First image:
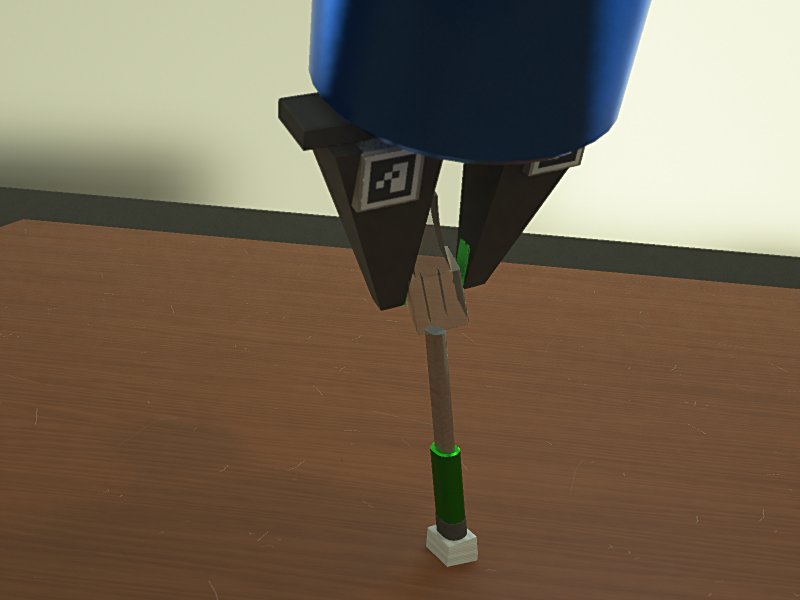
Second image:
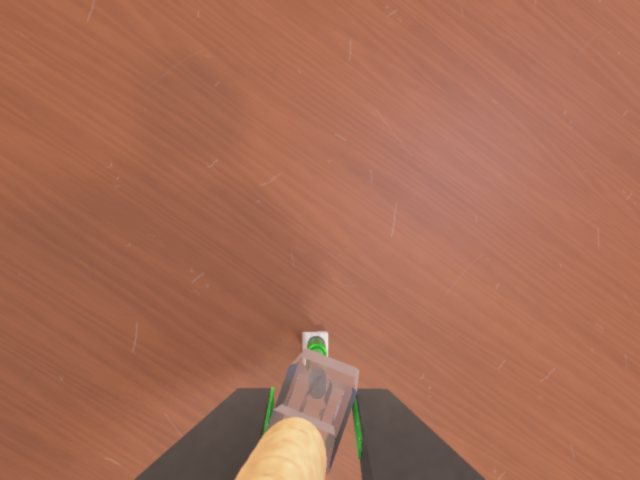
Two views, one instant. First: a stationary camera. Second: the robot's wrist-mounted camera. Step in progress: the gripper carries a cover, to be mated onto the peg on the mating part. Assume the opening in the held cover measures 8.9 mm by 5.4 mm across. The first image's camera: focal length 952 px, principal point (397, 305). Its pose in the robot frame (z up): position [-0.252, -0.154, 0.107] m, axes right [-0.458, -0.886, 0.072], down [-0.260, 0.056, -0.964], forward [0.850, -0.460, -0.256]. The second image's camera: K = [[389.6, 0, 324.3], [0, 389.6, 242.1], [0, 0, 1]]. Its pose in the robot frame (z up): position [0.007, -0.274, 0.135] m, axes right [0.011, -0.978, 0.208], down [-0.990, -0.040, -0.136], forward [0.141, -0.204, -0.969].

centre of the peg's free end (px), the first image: (435, 330)
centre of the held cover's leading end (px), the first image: (438, 316)
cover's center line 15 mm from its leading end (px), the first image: (429, 271)
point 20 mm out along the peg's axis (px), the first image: (429, 267)
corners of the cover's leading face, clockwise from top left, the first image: (407, 309), (456, 297), (470, 324), (418, 336)
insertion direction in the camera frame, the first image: [0.09, 0.94, 0.34]
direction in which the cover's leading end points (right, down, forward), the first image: [0.18, 0.88, 0.44]
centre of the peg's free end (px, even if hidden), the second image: (317, 383)
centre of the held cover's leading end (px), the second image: (319, 392)
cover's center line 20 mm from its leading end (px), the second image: (307, 422)
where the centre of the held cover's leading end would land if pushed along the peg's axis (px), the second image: (319, 388)
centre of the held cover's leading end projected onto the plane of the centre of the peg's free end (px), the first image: (439, 331)
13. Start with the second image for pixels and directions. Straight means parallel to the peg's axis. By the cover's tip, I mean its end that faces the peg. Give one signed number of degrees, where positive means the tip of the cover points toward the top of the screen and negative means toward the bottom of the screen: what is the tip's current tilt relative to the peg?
3.5
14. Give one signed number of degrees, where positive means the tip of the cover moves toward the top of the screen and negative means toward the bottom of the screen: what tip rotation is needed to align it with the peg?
-3.5
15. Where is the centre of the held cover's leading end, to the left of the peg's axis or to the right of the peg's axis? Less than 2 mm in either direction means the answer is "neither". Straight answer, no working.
neither
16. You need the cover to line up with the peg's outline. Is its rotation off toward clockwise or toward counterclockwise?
It's off toward clockwise.
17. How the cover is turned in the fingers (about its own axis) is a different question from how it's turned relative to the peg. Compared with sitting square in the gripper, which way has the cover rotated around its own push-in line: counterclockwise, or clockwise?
It has rotated clockwise, by 18.9 degrees.
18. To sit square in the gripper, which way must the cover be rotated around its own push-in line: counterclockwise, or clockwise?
It must be rotated counterclockwise, by 18.9 degrees.
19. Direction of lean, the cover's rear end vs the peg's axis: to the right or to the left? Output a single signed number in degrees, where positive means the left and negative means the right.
8.1
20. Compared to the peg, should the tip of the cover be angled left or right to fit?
Left.
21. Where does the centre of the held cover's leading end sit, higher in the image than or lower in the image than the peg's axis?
lower
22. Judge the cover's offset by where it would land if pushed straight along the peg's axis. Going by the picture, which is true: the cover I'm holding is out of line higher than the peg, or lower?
lower
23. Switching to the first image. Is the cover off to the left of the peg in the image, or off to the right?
It's off to the right.
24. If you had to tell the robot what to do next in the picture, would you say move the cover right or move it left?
I'd say move it left.
